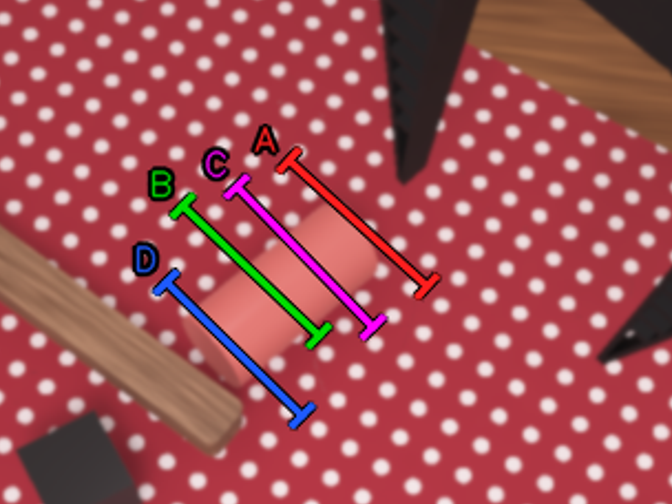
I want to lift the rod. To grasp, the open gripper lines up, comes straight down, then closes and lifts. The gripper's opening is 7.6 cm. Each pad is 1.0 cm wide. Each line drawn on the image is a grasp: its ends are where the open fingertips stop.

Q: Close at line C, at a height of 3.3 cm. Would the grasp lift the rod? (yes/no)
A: no
